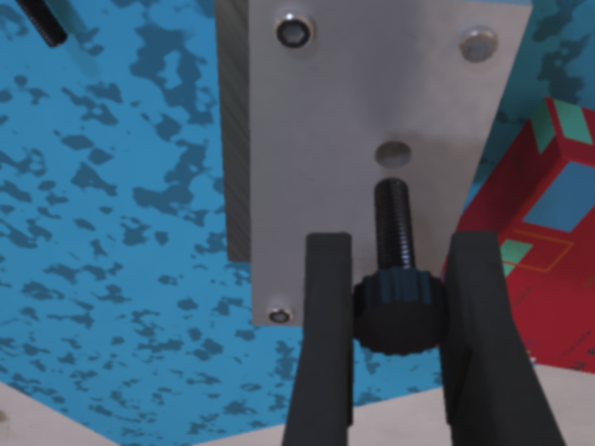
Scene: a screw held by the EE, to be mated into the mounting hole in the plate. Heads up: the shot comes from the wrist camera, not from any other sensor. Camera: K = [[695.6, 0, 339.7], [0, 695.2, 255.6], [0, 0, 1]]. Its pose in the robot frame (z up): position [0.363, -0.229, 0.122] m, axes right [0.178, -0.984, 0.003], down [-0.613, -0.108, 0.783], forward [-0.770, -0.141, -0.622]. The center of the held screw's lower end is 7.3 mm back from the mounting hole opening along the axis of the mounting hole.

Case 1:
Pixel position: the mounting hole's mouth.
[393, 155]
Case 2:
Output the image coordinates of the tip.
[390, 189]
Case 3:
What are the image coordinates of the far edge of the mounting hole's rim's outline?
[394, 168]
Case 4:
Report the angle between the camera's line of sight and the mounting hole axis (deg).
43 degrees
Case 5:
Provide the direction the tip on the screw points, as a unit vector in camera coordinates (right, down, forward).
[0.00, -0.76, 0.65]
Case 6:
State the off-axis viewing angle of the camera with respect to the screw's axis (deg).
44 degrees
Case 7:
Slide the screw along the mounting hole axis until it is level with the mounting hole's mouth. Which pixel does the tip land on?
[388, 153]
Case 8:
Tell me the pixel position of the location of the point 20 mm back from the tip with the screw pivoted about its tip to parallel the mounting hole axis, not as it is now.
[398, 306]
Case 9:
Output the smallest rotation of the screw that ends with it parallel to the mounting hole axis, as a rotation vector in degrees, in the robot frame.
[0, -2, 0]
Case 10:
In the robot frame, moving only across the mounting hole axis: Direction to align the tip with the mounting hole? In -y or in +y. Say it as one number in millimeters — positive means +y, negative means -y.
-0.8
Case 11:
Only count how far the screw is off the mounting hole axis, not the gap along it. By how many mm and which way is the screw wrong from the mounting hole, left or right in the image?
0.7 mm left
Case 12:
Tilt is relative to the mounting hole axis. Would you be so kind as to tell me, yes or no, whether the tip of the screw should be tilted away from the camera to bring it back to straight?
No
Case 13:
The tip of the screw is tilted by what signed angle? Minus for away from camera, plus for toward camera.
-2°
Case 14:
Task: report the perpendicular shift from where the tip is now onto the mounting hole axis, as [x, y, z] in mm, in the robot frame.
[-0.2, -0.8, 0.0]
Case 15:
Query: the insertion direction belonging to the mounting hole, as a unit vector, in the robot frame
[0.00, 0.00, -1.00]
